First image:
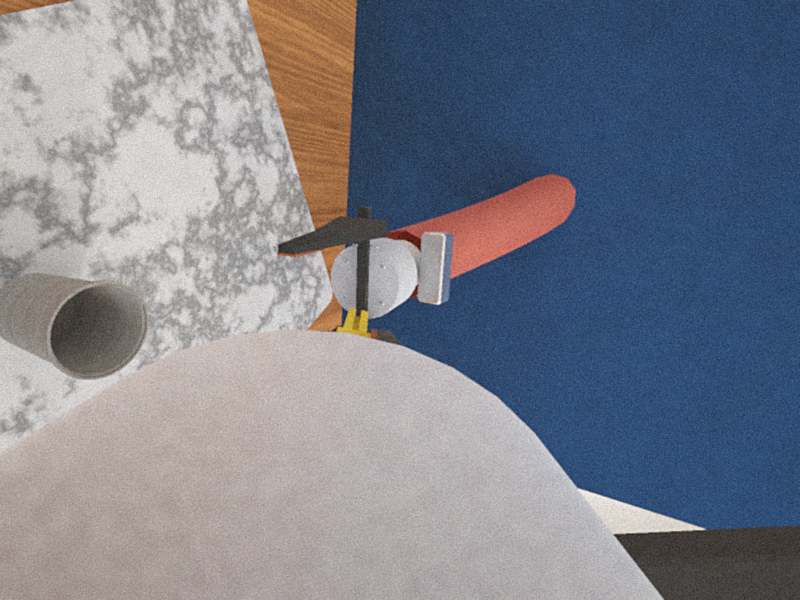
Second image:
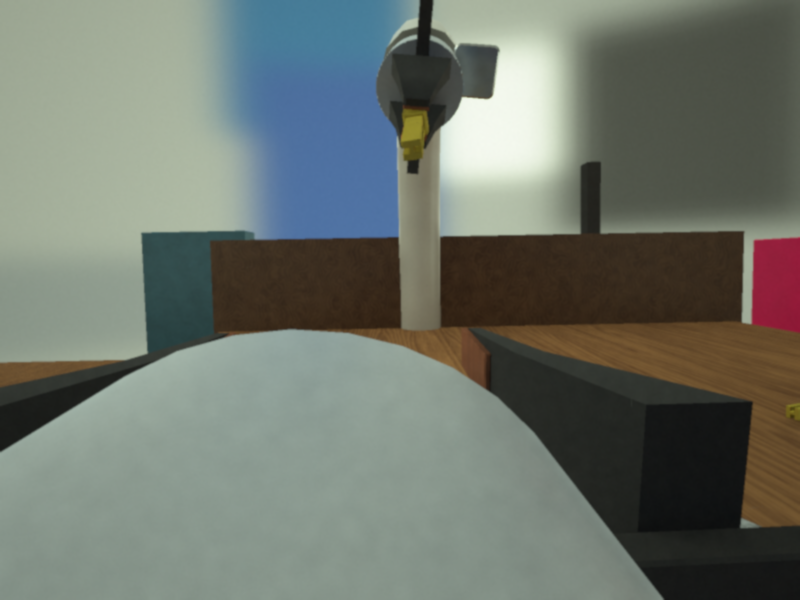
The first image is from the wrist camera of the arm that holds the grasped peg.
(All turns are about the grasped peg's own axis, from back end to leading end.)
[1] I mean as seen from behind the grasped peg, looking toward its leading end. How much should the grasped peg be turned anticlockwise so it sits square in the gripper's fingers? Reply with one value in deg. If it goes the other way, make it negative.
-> 14
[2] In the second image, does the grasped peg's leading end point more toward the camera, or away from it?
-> toward
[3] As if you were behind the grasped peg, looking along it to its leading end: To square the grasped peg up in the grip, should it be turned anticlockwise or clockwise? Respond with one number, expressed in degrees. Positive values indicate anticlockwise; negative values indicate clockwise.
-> 14
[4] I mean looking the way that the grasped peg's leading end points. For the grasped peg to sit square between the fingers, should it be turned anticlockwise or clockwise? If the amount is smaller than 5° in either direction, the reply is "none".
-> anticlockwise
